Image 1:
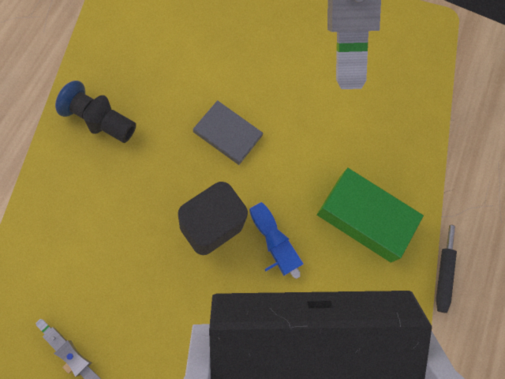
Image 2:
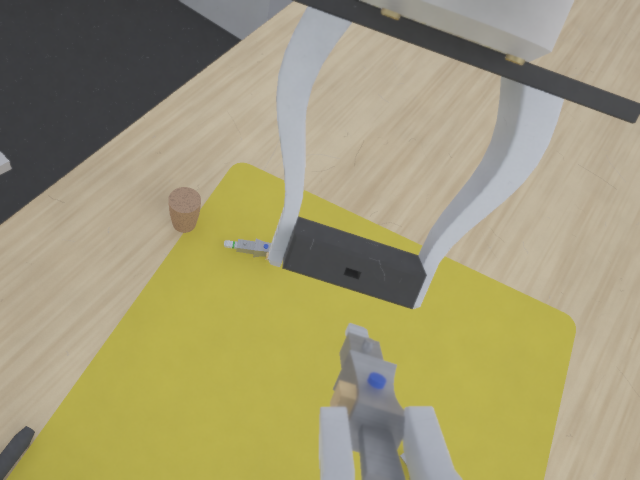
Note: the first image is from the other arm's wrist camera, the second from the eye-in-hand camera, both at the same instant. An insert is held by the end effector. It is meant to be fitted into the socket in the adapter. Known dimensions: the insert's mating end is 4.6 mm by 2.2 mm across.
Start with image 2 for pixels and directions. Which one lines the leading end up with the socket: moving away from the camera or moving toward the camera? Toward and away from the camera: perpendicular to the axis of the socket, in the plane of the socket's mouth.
away
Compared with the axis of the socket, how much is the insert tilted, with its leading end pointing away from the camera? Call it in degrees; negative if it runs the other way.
-1.0
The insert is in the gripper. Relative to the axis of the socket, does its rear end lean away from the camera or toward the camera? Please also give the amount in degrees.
1.0 deg away
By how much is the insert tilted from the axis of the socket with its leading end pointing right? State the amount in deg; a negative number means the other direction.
-1.3
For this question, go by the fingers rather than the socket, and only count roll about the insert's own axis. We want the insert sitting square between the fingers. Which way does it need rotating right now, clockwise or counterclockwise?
It needs rotating counterclockwise, by 19.3°.
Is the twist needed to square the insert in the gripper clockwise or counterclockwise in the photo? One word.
counterclockwise
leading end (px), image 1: (350, 88)
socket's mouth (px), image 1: (320, 304)
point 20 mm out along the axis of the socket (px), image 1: (324, 211)
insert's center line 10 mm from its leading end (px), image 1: (352, 24)
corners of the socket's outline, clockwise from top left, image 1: (307, 301), (331, 300), (333, 308), (308, 308)
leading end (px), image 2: (355, 328)
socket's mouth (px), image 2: (352, 273)
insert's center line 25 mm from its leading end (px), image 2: (366, 386)
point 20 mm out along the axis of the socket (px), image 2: (356, 301)
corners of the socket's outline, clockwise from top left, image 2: (346, 267), (361, 272), (358, 279), (343, 274)
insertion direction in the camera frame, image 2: [-0.01, -0.31, 0.95]
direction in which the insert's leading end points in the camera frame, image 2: [-0.04, -0.32, 0.95]
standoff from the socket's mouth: 43.2 mm
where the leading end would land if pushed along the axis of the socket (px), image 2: (346, 262)
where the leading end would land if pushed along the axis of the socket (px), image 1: (336, 312)
